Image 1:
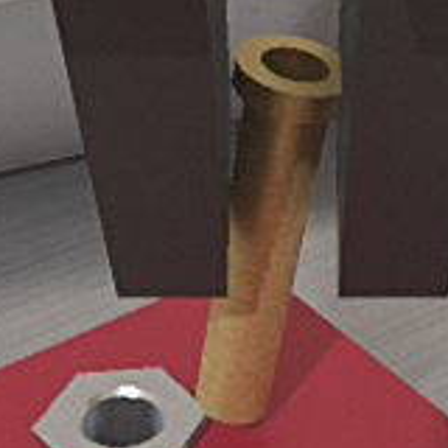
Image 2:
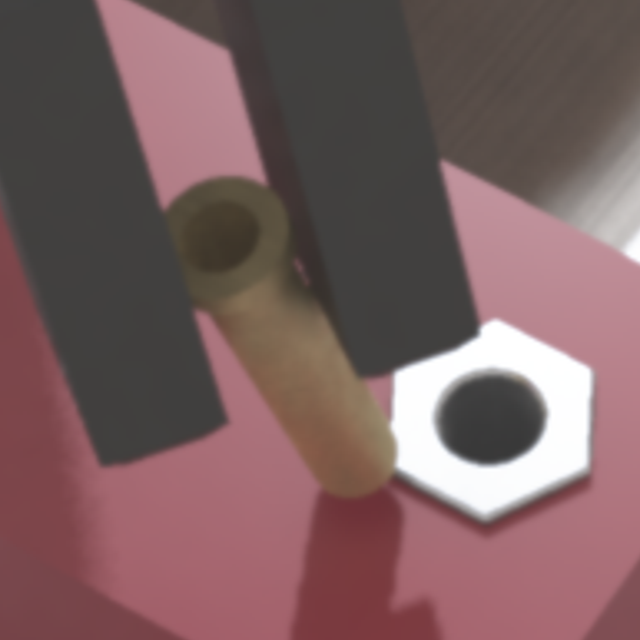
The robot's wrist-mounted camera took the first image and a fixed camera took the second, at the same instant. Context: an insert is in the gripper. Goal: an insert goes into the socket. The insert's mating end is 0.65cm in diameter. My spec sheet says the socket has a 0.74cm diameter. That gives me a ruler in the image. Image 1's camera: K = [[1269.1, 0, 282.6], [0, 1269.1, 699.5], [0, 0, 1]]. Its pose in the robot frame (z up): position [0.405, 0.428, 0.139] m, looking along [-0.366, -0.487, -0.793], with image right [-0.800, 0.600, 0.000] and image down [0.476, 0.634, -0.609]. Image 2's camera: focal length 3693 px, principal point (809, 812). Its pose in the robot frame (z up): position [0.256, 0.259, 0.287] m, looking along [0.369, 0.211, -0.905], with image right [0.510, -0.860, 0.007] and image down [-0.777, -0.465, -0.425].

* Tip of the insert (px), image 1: (231, 400)
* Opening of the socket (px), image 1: (122, 417)
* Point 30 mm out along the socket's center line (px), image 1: (80, 94)
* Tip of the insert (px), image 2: (354, 455)
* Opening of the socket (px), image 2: (490, 416)
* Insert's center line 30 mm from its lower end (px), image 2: (223, 242)
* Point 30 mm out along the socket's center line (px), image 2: (456, 167)
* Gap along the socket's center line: 1.6 mm
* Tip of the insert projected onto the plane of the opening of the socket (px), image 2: (357, 467)
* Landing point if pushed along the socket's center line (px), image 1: (232, 414)

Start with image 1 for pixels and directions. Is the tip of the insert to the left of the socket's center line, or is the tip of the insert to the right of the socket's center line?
Right

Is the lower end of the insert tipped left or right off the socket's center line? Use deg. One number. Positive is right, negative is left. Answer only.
-10.4

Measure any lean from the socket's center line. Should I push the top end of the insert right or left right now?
Left

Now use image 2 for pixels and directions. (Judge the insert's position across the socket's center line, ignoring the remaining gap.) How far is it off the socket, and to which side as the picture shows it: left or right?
9.8 mm to the left

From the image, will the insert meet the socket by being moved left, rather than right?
No
